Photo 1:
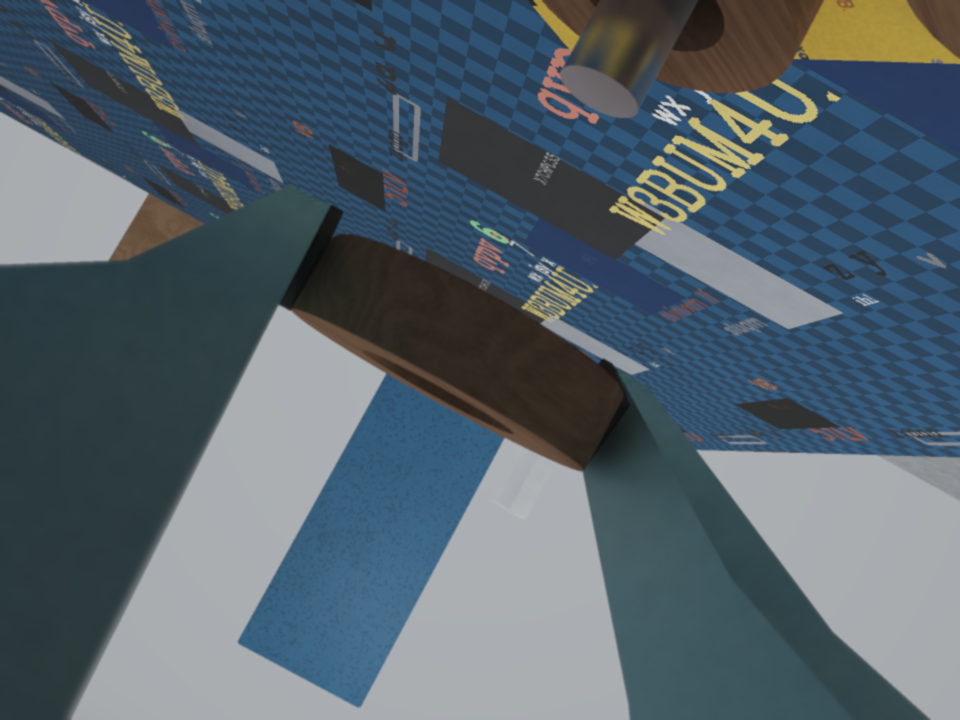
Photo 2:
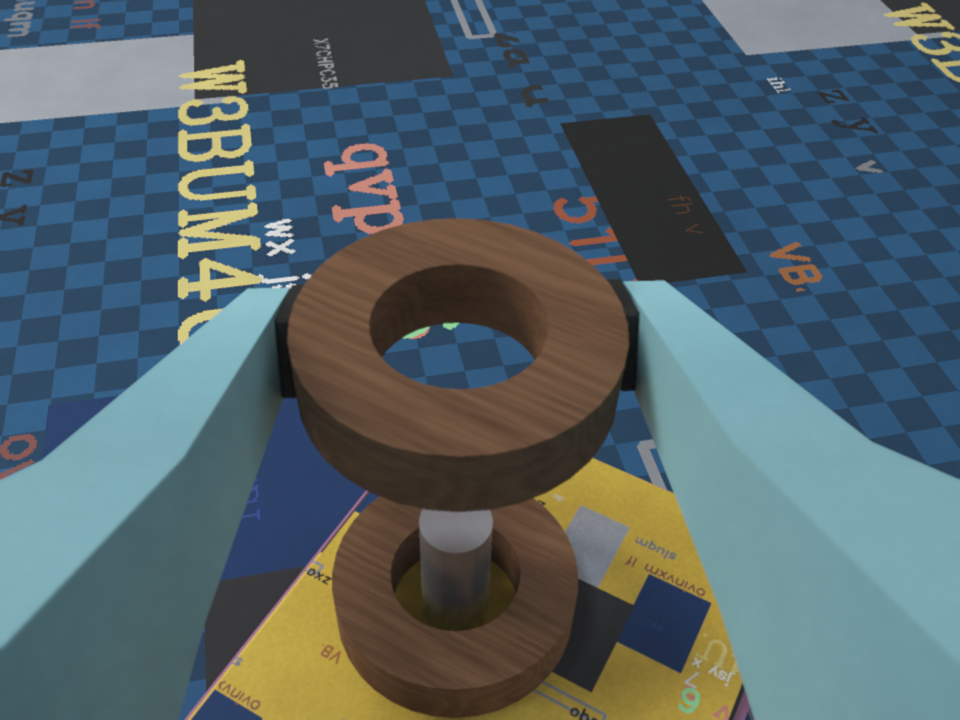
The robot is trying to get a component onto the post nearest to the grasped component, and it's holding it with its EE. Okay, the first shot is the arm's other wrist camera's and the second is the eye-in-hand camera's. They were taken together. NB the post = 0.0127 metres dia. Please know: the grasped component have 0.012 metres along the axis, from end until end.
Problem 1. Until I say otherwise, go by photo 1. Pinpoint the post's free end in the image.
[598, 92]
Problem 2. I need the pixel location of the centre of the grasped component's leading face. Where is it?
[477, 319]
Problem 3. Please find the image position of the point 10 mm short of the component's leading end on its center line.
[442, 382]
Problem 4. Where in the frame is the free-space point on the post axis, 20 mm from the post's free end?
[534, 209]
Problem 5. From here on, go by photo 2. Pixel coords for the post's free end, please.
[456, 521]
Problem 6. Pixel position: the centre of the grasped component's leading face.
[458, 381]
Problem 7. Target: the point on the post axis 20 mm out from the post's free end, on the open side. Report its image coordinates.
[456, 448]
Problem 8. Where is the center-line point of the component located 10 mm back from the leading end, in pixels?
[458, 331]
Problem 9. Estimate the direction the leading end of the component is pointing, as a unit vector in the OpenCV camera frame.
[-0.03, 0.70, 0.72]
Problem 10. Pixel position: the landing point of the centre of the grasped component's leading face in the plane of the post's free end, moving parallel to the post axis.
[456, 533]
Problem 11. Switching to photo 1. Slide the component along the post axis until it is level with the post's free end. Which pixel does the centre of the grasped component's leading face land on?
[604, 87]
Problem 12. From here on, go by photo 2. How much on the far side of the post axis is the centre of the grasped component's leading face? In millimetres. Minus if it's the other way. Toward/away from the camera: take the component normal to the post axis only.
-2
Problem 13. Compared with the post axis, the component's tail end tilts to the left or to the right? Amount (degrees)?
0°
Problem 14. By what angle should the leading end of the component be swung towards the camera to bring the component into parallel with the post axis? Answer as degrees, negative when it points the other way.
0
